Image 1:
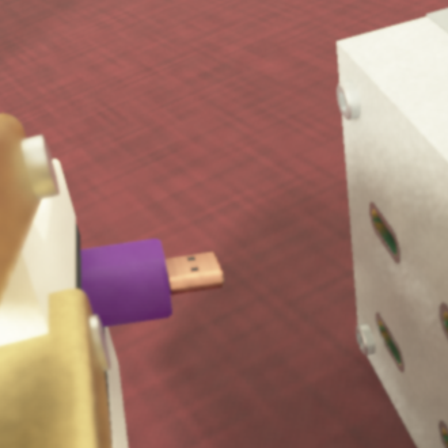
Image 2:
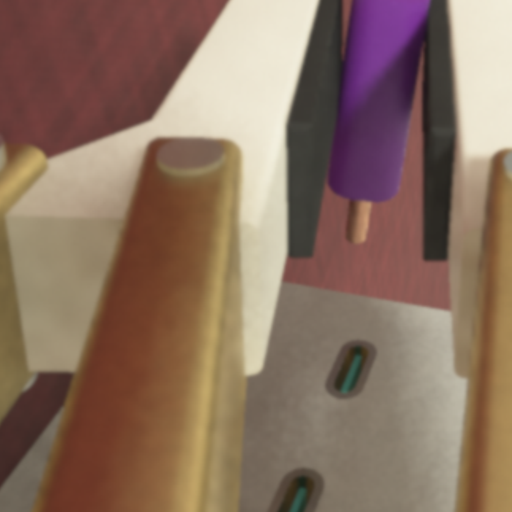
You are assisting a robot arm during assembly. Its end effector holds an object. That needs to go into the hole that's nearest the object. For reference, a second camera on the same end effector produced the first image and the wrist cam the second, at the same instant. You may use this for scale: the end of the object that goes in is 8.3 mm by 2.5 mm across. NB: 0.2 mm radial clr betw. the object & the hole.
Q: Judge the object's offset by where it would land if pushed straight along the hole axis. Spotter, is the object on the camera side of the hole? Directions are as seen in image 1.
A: No
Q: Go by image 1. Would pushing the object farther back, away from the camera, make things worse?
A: Yes
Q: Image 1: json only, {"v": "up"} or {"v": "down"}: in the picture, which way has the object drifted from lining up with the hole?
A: {"v": "up"}
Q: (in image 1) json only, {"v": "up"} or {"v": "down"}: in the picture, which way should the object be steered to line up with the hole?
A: {"v": "down"}
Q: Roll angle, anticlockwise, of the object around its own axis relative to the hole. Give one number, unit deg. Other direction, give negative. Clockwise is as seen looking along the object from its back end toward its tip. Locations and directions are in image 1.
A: +13
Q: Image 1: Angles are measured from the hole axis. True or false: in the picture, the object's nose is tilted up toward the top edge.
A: False
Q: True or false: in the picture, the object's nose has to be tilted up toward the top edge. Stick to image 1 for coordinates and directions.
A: True
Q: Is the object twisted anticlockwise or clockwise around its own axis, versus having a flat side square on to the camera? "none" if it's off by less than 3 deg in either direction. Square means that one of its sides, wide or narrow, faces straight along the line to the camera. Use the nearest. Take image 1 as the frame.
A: clockwise
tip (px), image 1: (219, 269)
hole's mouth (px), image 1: (384, 232)
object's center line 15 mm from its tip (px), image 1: (105, 285)
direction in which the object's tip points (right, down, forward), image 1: [0.99, -0.15, -0.03]
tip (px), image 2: (356, 224)
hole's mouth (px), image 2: (351, 368)
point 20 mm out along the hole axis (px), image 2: (353, 241)
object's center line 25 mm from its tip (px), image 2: (384, 37)
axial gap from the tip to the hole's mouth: 21 mm
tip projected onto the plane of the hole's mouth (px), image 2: (354, 361)
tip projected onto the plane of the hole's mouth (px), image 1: (380, 226)
